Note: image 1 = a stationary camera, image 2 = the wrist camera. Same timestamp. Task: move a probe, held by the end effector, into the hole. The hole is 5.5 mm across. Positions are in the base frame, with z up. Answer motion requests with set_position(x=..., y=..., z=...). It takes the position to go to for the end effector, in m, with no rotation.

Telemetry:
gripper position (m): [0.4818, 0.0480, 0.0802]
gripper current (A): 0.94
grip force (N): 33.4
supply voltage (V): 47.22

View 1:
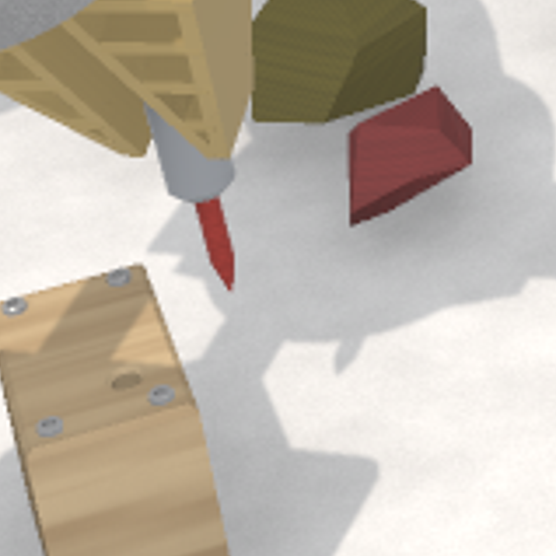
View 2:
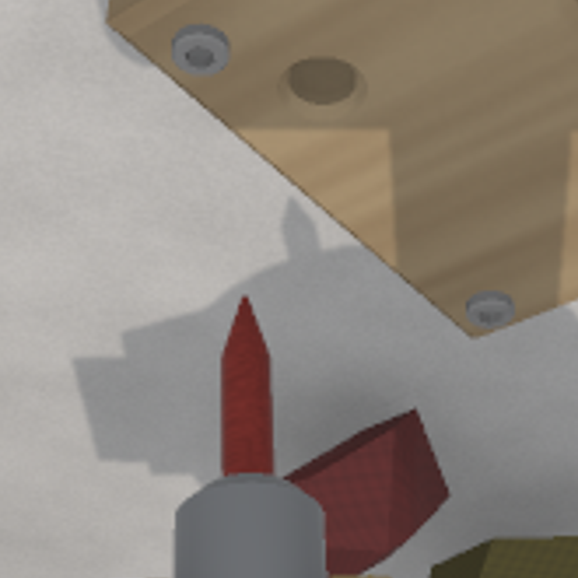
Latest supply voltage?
47.22 V
